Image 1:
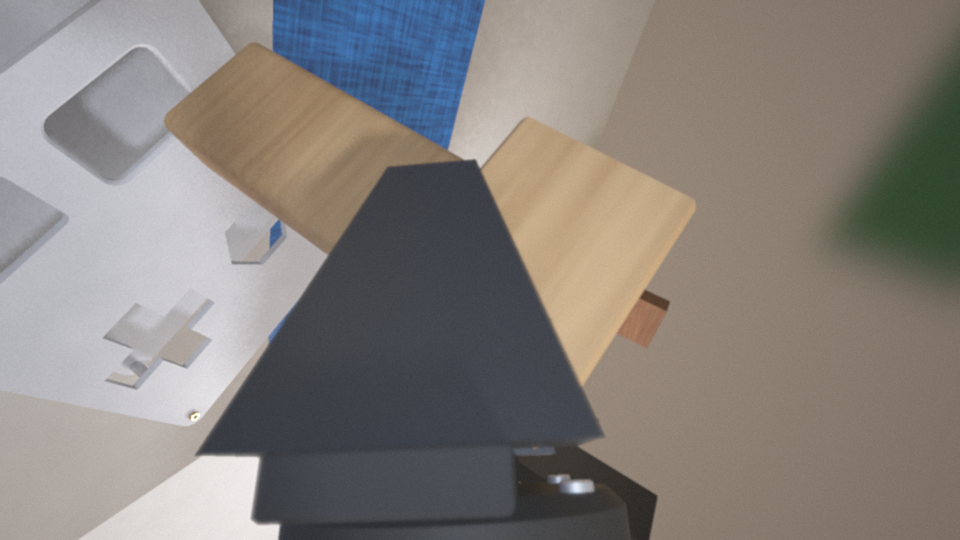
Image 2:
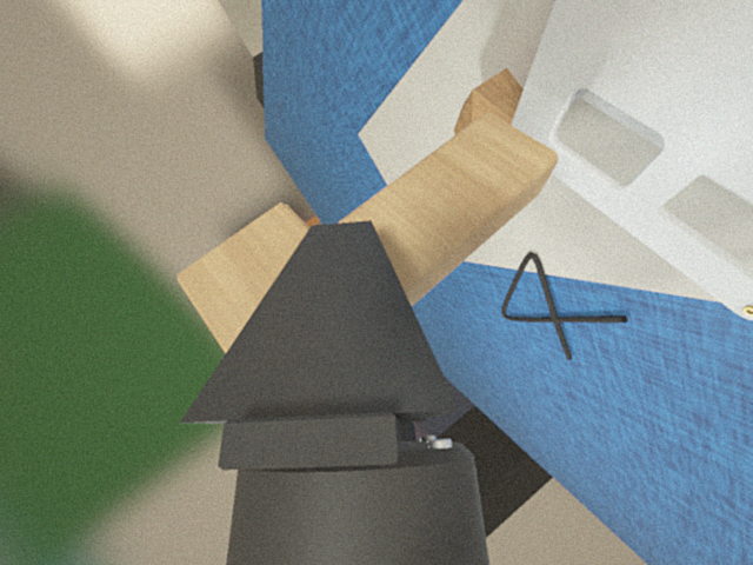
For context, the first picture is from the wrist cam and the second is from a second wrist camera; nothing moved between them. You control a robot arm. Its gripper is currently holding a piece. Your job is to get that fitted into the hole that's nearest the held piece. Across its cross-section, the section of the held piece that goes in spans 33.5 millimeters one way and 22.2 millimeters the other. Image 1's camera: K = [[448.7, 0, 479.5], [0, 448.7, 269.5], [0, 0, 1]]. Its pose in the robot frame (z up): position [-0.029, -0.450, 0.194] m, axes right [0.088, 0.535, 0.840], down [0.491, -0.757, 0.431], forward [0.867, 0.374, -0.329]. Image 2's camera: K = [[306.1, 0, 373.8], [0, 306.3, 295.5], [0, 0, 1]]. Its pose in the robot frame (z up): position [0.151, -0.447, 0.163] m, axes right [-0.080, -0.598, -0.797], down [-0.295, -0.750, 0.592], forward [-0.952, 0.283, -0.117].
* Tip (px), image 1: (234, 108)
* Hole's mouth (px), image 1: (131, 117)
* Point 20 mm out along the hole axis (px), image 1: (173, 140)
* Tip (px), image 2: (510, 156)
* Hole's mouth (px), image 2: (598, 141)
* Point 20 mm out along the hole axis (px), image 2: (560, 170)
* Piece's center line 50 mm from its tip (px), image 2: (416, 233)
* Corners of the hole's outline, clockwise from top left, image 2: (576, 85), (668, 141), (619, 192), (548, 140)
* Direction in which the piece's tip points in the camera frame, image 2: [0.75, -0.63, 0.20]
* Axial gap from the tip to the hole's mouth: 27.9 mm
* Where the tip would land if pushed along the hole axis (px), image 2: (563, 118)
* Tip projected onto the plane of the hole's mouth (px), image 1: (173, 79)
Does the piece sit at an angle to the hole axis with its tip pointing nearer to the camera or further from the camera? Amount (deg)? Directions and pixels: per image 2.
Further, 5 deg
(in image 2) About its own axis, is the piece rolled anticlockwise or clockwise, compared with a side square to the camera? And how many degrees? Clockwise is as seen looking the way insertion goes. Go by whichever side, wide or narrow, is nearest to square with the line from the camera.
Anticlockwise, 25 deg
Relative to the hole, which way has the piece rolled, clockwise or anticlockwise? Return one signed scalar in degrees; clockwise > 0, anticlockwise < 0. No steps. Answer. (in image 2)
-2
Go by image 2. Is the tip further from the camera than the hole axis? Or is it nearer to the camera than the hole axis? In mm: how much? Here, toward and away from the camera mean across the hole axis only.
Further, 6.5 mm
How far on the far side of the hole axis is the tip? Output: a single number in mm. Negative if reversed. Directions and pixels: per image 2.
6.5
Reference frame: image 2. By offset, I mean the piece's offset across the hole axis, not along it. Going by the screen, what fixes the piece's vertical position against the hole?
Bring it lower
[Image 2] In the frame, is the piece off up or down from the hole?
up
